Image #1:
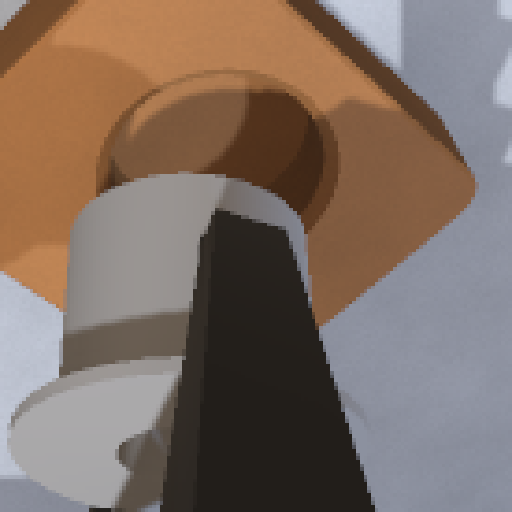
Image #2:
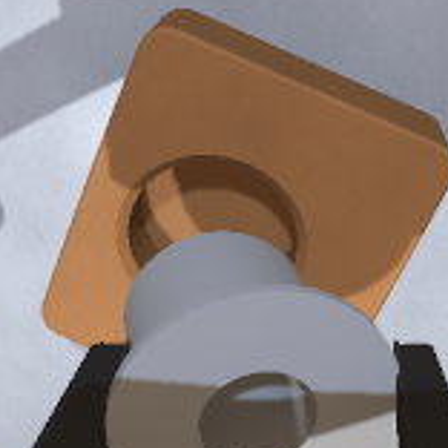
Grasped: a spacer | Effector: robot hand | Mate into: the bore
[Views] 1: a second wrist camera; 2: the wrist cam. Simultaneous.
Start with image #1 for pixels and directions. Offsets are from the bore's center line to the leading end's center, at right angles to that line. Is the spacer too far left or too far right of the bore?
left

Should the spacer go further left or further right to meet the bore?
right

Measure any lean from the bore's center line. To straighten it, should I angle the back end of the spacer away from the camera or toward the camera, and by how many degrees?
Toward the camera, 16 degrees

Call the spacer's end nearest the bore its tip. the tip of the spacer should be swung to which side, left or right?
left

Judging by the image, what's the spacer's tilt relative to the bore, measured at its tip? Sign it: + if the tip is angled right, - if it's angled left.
8°

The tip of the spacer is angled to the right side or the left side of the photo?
It is angled to the right side.
